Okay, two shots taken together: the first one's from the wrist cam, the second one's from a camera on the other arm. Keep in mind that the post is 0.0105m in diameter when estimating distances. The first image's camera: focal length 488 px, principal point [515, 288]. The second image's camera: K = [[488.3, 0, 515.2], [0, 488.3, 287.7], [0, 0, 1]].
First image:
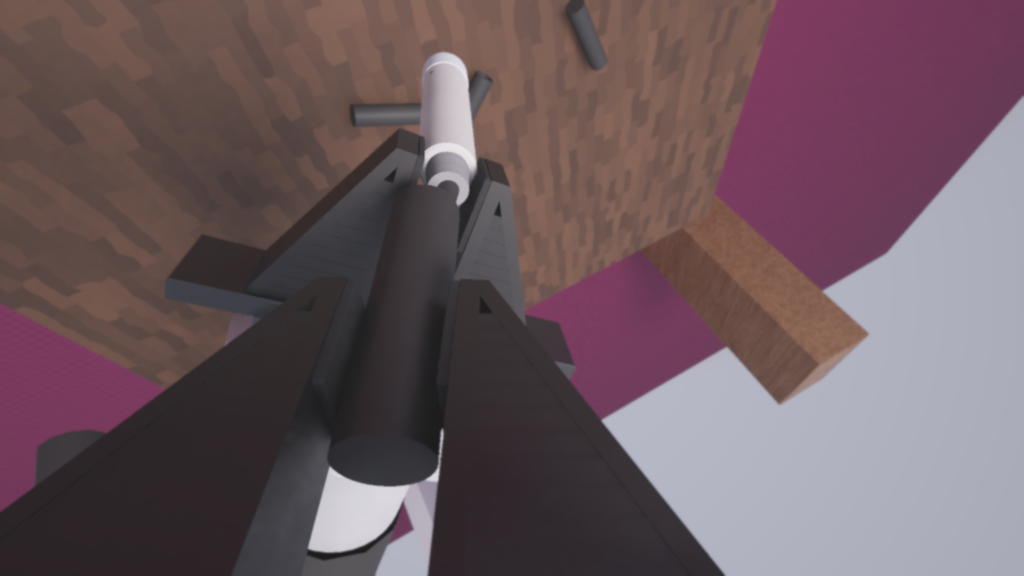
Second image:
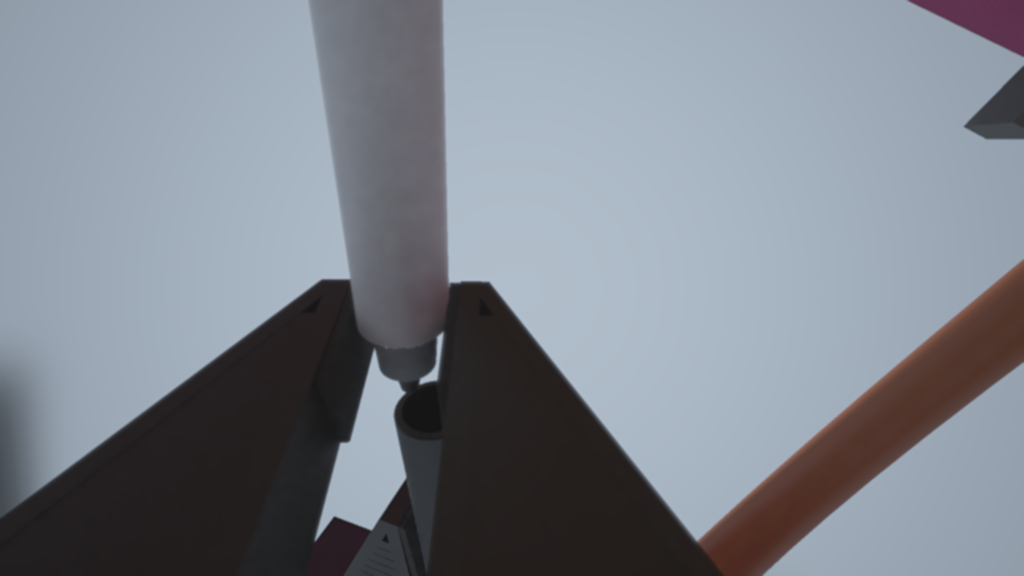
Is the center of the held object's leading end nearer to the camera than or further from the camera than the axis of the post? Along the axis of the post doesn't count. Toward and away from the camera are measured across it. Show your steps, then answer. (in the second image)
The second image: leading end at [435, 407], post at [410, 386]
The first image: leading end at [426, 212], post at [448, 203]
Let g be the gap along the axis, d the offset away from the second image's camera, and s the offset to the right in the second image
s ≈ 4.0 mm
In the second image it looks 4.1 mm out along the axis: 0.72 g - 0.7 d + 0.02 s = 4.1
In the first image it looks -4.8 mm across the axis (right is positive): 0.51 d - 0.86 s = -4.8
Solving: g = 3.0 mm, d = -2.7 mm
So: nearer
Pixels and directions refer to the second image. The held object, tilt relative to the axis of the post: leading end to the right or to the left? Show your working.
Leading end at [435, 407]
10 mm back along its center line: [440, 446]
If it were straight, that would be at [436, 445]
The difference has a component of 3.8 px to the right
At about 5.5 px/mm, that's 3.8 / 5.5 = 0.7 mm
Its rear end leans asin(0.7 / 10) = 4° that way, so its leading end points to the left
So: left
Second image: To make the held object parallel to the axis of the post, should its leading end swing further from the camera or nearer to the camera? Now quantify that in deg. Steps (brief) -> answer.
Leading end at [435, 407]
10 mm back along its center line: [440, 446]
If it were straight, that would be at [436, 445]
The difference has a component of 1.8 px nearer to the camera
At about 4.38 px/mm, that's 1.8 / 4.38 = 0.4 mm
Its rear end leans asin(0.4 / 10) = 2° that way, so its leading end points further from the camera
So: nearer, 2 degrees
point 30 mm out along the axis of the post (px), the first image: [451, 299]
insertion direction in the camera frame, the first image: [-0.11, -0.69, 0.72]
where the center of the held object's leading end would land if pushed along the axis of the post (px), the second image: [434, 394]
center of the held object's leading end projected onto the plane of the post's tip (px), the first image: [426, 204]
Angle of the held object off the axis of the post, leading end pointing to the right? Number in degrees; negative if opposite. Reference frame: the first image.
5
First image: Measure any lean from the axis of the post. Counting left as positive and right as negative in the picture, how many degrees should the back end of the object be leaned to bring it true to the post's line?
-5°
